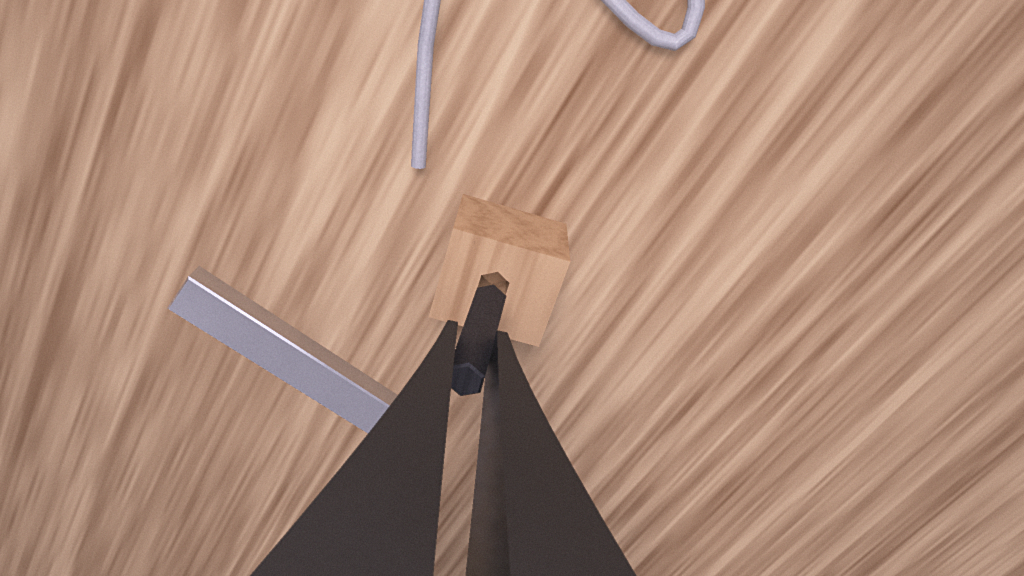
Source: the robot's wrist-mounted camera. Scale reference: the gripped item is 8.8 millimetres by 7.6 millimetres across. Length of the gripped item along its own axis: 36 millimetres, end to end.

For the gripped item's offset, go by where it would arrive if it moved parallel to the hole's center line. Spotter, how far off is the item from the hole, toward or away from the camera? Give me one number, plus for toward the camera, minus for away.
+7.3 mm

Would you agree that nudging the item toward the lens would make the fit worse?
Yes

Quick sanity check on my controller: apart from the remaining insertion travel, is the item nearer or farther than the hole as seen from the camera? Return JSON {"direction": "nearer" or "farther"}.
{"direction": "nearer"}

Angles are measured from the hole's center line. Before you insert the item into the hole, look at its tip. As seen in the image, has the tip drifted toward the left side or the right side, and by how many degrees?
The right side, 5 degrees

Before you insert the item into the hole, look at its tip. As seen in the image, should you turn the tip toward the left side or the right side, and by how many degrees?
The left side, 5 degrees
